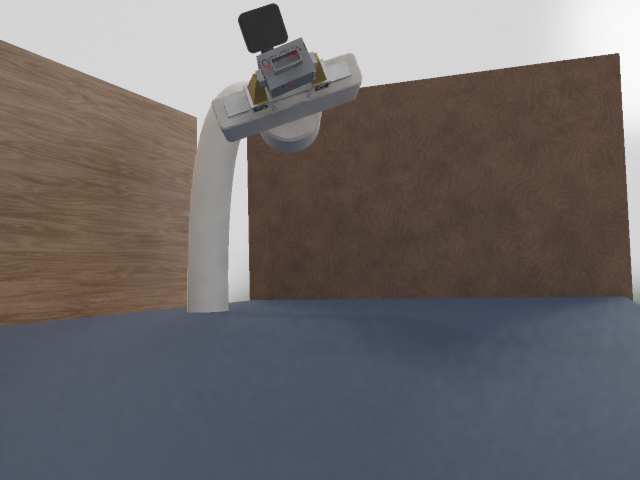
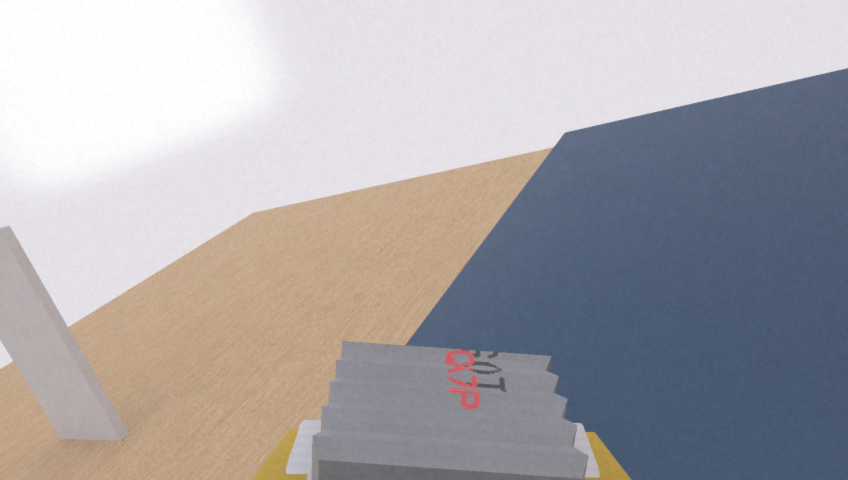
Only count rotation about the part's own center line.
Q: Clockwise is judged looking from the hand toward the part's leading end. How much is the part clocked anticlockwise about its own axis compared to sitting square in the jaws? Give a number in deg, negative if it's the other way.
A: -4

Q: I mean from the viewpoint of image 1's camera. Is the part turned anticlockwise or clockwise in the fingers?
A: anticlockwise

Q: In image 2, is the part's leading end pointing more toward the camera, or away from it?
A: away

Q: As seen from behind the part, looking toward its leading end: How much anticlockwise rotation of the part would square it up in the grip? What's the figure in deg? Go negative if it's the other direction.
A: 4
